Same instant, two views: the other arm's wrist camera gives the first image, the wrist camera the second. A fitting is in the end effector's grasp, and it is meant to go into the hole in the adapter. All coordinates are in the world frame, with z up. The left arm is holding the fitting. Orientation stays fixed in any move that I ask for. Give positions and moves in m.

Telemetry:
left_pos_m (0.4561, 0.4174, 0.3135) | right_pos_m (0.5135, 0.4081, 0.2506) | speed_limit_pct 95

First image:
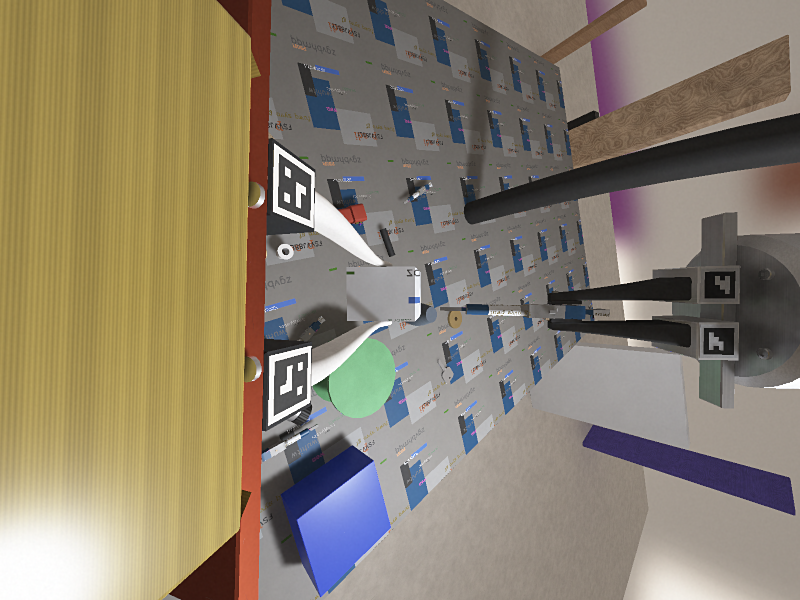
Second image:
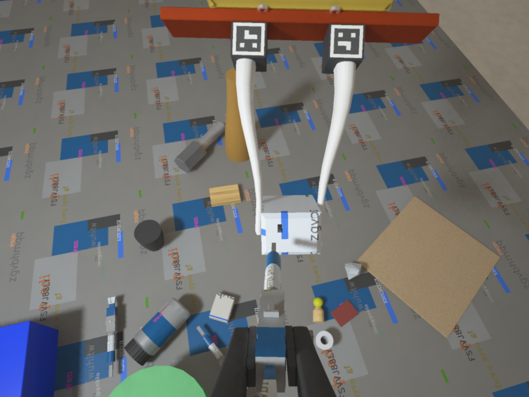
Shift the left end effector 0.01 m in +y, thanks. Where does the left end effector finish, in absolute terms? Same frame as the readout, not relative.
(0.4561, 0.4274, 0.3135)
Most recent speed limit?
95%
